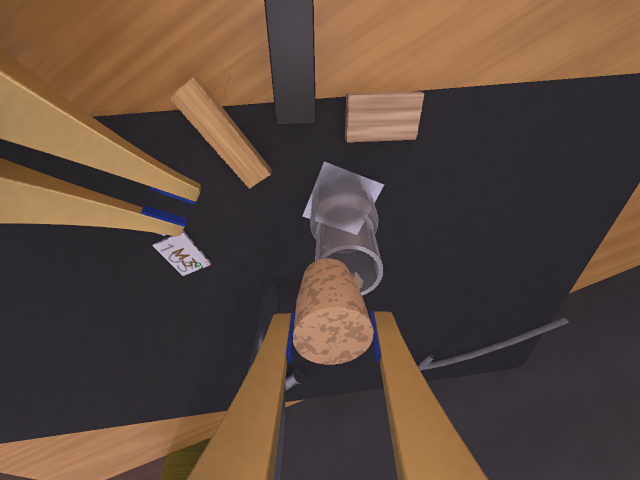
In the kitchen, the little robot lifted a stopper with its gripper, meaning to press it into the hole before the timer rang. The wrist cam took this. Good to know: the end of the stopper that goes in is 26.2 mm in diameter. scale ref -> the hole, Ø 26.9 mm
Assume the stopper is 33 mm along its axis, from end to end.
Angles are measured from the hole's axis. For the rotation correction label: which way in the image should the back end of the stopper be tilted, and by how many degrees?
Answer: Left, 4°
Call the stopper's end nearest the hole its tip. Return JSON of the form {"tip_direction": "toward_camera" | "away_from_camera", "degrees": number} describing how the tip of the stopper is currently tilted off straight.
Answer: {"tip_direction": "away_from_camera", "degrees": 4}
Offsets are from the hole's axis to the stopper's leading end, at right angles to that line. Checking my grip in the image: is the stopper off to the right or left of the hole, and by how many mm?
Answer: Left, 9.9 mm
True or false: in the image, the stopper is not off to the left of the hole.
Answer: False
